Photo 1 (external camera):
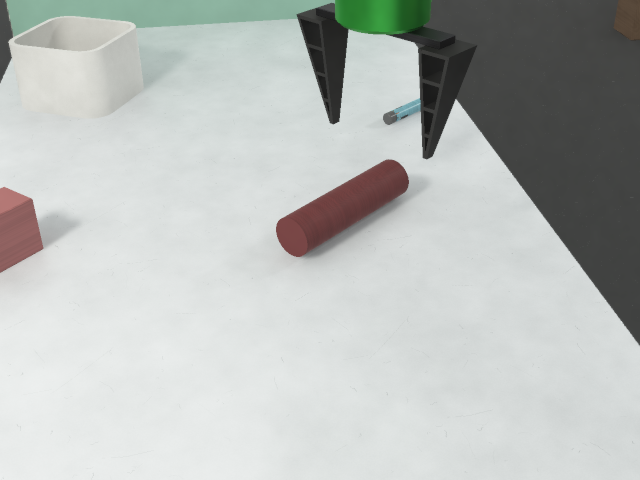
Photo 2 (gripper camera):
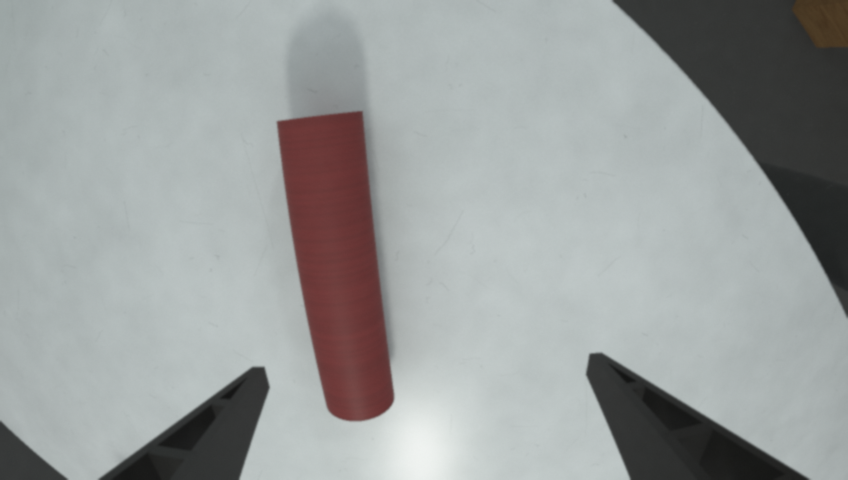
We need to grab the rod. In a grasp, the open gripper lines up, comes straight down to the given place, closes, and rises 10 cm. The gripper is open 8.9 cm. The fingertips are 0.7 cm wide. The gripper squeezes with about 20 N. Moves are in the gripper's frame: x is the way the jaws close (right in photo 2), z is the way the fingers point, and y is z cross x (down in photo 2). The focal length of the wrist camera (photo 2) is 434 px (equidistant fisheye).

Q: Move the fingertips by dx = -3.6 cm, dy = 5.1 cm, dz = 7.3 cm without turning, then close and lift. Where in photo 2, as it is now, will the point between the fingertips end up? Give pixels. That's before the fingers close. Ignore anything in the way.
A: [351, 376]

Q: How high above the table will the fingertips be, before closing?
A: 1.7 cm

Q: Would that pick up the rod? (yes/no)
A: yes

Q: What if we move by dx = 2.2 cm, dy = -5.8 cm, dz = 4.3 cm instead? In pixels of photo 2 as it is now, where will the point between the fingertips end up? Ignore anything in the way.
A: [488, 136]

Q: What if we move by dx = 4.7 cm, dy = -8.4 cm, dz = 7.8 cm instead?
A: [533, 66]

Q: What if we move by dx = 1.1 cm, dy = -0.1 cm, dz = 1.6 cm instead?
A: [462, 342]

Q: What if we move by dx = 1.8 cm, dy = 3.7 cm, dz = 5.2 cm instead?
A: [470, 373]

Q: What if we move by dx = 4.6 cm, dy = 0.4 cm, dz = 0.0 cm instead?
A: [589, 375]

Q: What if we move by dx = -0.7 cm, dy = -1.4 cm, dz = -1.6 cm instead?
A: [396, 366]

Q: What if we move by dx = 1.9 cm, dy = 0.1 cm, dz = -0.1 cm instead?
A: [498, 378]
